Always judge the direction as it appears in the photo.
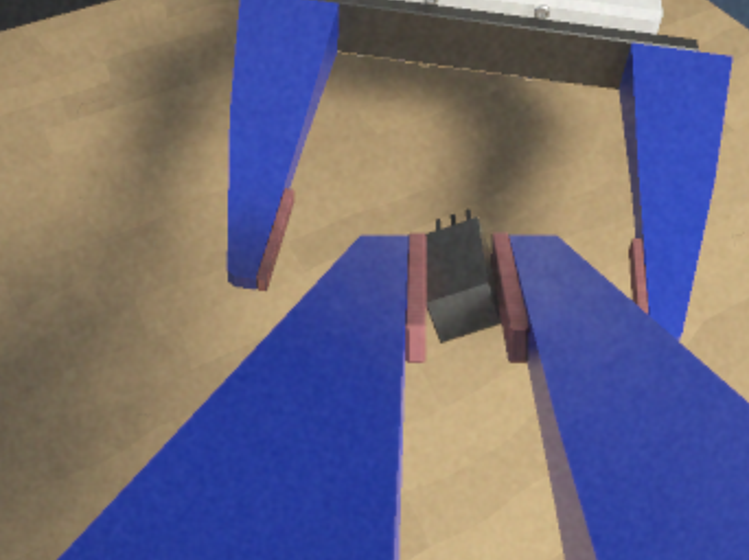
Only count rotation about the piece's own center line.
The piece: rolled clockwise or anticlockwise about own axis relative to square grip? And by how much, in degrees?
19 deg anticlockwise
